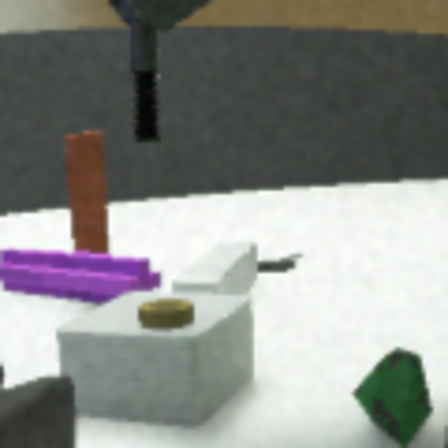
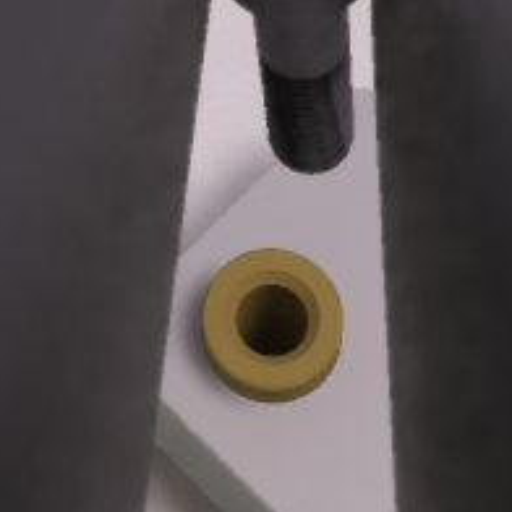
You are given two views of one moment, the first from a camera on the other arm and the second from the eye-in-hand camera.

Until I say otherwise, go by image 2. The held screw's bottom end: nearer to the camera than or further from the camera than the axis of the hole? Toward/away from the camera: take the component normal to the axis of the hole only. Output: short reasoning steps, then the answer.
Image 2: tip at (311, 135), hole at (272, 316)
Image 1: tip at (147, 141), hole at (165, 304)
Let g be the gap along the axis, d the offset away from image 2's camera, and s the offset to the right in image 2
s ≈ 3.0 mm
In image 2 it looks 16.2 mm out along the axis: 0.3 g + 0.95 d - 0.02 s = 16.2
In image 1 it looks 47.7 mm out along the axis: 0.98 g - 0.06 d + 0.21 s = 47.7
Solving: g = 48.1 mm, d = 1.9 mm
=> further
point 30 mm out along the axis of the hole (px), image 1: (159, 203)
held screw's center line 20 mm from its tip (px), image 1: (144, 72)
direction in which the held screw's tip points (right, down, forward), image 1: [0.03, 0.94, 0.35]
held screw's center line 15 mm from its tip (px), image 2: (305, 66)
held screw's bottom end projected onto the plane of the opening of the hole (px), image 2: (299, 302)
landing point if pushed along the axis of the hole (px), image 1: (156, 303)

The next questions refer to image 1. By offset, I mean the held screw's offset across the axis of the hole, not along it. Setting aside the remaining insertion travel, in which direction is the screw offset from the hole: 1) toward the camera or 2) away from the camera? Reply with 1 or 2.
2

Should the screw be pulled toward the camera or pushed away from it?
pulled
